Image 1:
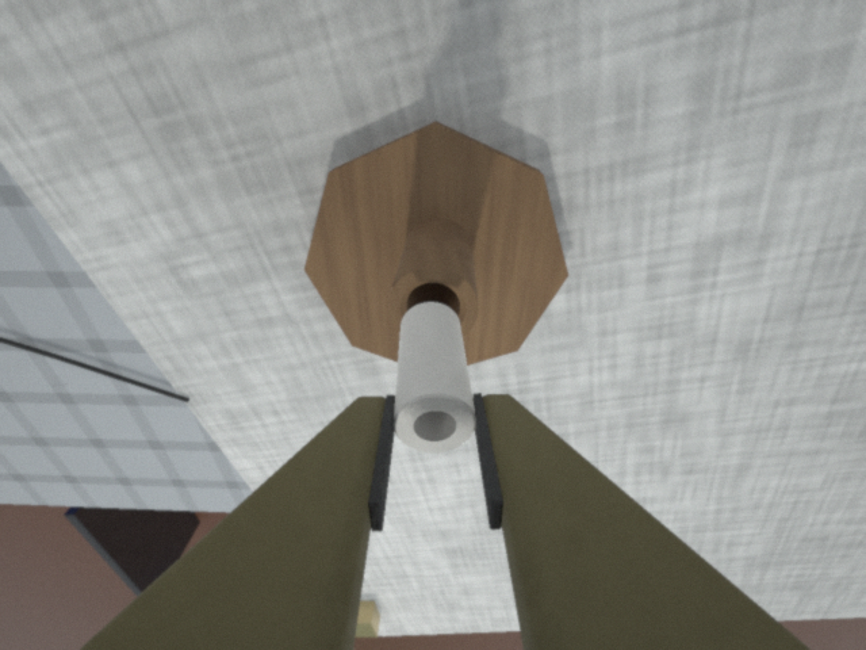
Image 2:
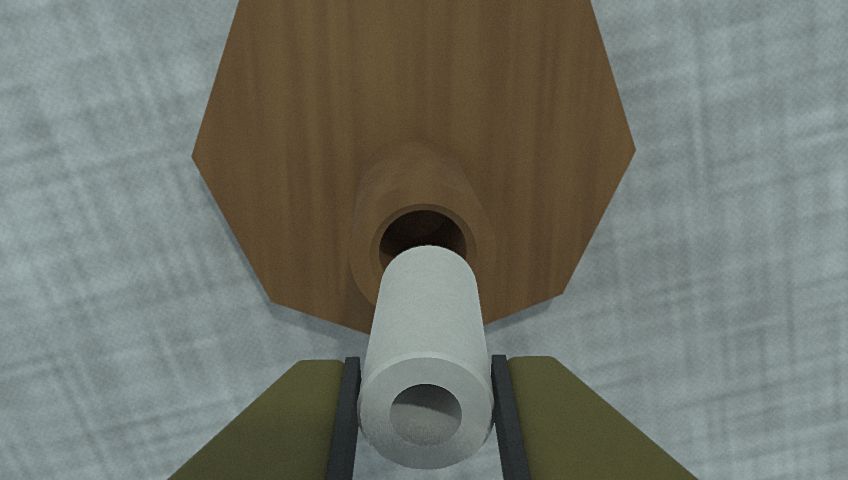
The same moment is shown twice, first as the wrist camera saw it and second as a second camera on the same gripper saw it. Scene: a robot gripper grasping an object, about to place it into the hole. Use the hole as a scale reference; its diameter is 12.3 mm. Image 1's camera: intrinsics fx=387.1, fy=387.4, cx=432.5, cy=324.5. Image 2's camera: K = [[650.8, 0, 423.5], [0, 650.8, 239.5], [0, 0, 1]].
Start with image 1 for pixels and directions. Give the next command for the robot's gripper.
Swing the object's tail end 4° to the left, pivoting on its leading end. Move the object 1.2 mm further from the camera. Then push it straight in.
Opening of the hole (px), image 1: [432, 309]
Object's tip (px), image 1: [430, 328]
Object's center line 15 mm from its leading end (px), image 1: [432, 376]
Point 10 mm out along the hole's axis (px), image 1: [430, 334]
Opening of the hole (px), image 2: [423, 255]
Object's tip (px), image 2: [428, 291]
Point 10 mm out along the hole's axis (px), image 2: [428, 283]
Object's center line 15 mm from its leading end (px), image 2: [427, 350]
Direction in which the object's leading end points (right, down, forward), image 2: [0.02, -0.33, 0.94]
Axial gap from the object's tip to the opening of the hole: 9.6 mm
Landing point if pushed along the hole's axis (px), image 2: [423, 263]
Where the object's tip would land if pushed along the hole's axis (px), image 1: [432, 304]
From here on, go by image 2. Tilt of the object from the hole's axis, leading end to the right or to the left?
Right
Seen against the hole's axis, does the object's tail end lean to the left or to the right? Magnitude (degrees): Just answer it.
4° left
